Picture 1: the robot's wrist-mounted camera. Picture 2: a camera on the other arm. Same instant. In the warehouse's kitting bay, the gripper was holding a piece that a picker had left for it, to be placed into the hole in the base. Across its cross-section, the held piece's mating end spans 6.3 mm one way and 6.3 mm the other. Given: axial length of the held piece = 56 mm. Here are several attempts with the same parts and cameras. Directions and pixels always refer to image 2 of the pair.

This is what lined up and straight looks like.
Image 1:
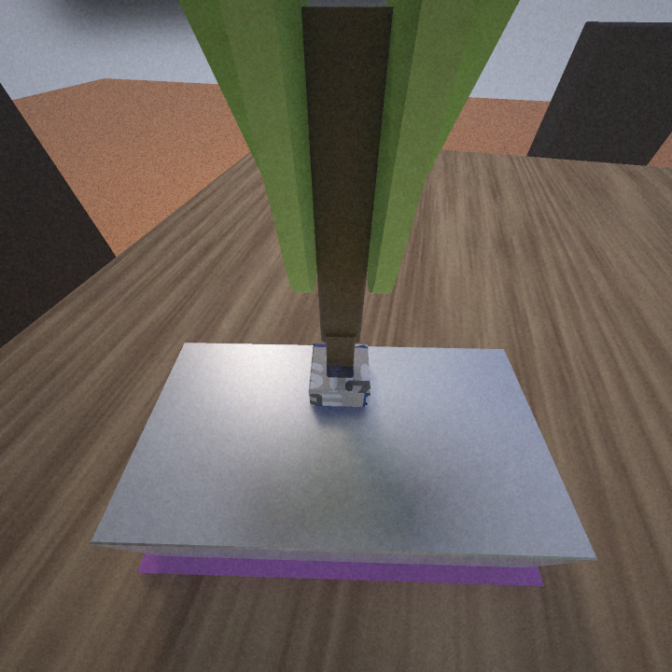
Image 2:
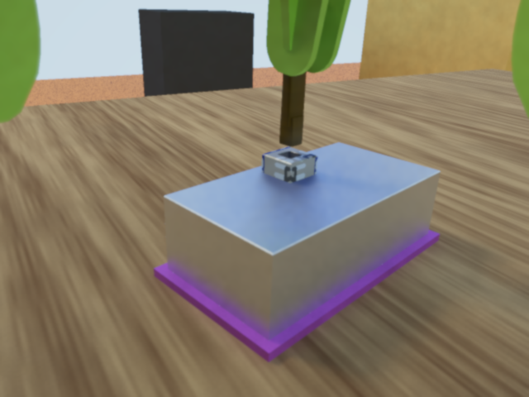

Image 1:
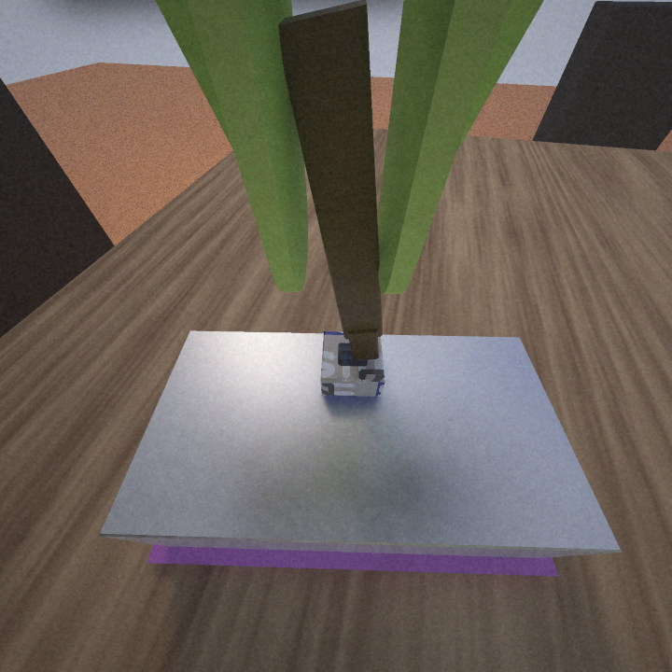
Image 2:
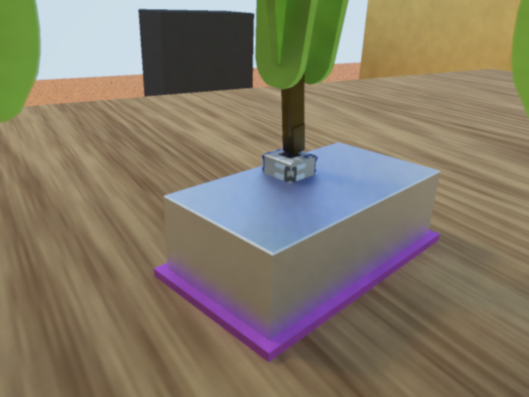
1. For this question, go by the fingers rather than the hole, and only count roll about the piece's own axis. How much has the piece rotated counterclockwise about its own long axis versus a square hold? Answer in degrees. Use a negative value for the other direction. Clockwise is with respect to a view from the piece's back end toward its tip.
0
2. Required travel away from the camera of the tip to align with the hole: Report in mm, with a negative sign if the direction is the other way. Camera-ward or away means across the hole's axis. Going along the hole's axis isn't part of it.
-3.1
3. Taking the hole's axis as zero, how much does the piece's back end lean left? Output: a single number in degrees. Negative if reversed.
4
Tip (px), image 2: [293, 150]
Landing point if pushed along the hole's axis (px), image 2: [293, 152]

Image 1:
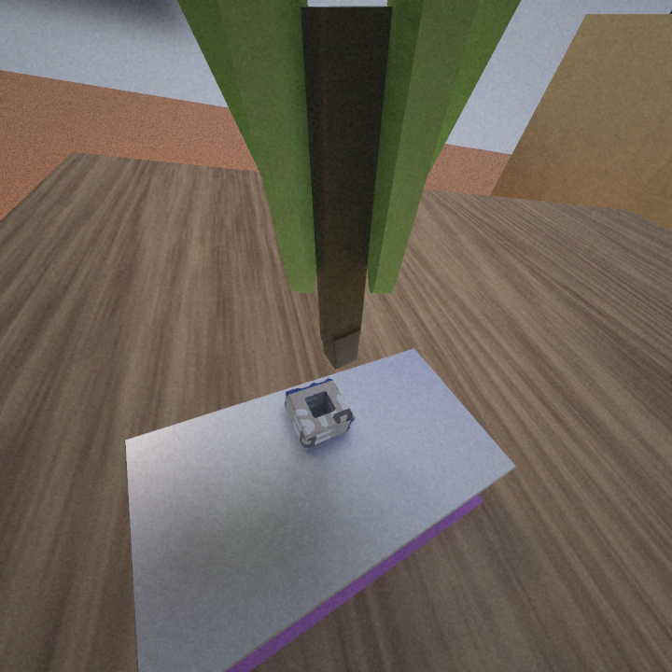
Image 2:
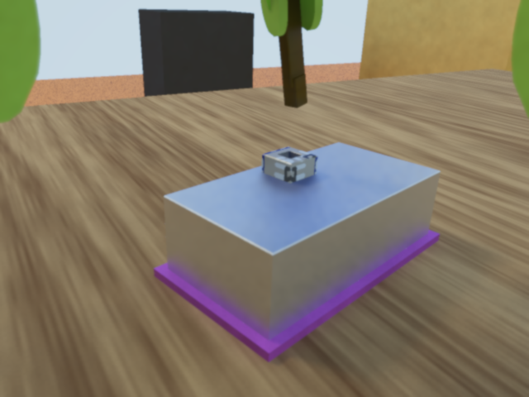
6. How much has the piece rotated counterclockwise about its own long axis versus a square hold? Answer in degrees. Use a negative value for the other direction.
31
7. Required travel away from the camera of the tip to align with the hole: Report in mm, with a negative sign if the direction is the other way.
-3.1
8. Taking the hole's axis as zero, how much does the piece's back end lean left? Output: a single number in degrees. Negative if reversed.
8
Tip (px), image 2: [296, 104]
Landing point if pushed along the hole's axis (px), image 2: [293, 152]

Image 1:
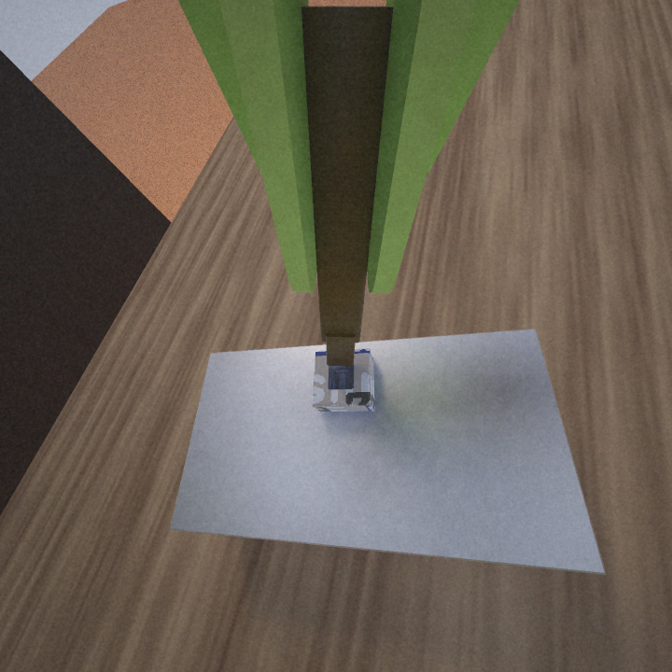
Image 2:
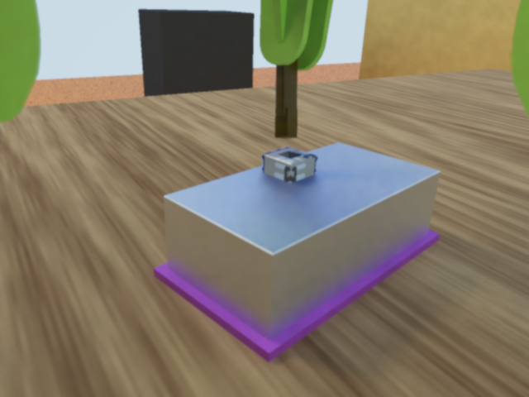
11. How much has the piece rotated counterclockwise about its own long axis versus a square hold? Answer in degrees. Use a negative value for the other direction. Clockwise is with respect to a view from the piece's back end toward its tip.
0
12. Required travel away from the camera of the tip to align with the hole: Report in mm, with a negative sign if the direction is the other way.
-3.1
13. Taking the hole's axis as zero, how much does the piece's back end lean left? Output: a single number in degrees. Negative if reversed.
3
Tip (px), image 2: [286, 137]
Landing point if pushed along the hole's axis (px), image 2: [285, 151]
